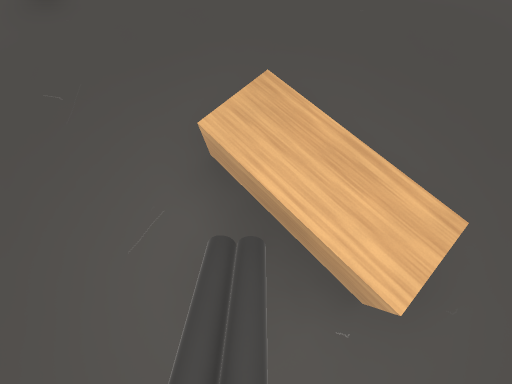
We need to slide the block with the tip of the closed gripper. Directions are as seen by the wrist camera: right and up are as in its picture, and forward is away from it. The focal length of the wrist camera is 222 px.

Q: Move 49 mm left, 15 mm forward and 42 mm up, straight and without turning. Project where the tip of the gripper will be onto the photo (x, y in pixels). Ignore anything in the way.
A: [148, 166]

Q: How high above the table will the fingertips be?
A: 24 mm

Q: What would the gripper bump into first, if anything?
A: Nothing

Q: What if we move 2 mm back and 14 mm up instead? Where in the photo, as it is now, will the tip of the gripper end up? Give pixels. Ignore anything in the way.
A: [236, 225]
